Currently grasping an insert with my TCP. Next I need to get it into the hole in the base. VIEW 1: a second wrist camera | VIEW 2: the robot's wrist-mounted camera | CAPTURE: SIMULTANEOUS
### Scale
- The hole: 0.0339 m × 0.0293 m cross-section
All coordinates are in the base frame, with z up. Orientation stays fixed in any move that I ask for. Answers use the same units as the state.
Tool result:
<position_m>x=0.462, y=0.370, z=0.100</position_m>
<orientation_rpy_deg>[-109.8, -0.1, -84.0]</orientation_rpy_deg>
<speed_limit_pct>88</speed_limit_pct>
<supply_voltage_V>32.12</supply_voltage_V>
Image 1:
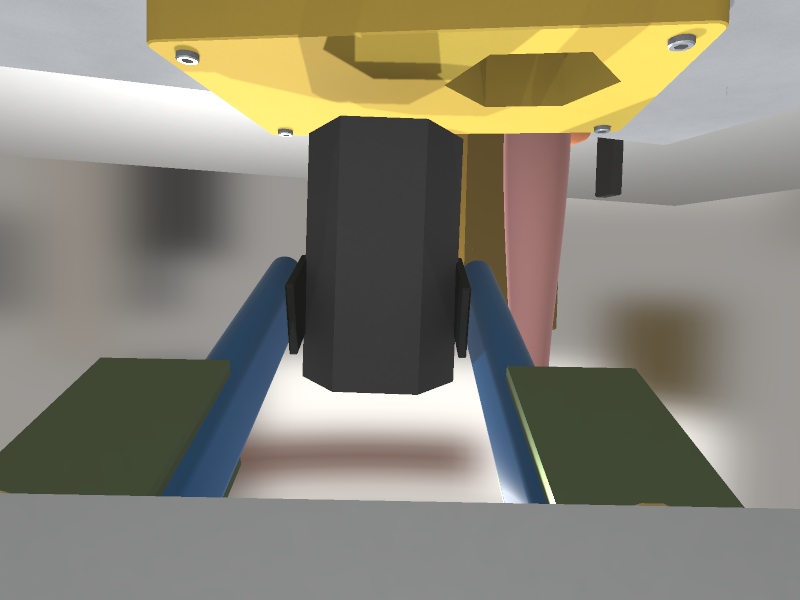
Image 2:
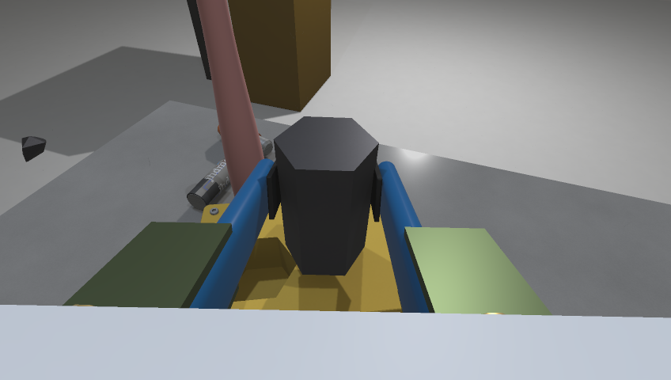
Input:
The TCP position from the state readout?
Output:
x=0.462, y=0.370, z=0.100
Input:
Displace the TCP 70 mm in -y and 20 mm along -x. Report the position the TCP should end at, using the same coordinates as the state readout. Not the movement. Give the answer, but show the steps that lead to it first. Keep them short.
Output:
Now at x=0.462, y=0.370, z=0.100
Move by x=-0.020, y=-0.070, z=0.000
x: 0.462 - 0.020 = 0.442
y: 0.370 - 0.070 = 0.300
z: 0.100 + 0.000 = 0.100
=> x=0.442, y=0.300, z=0.100
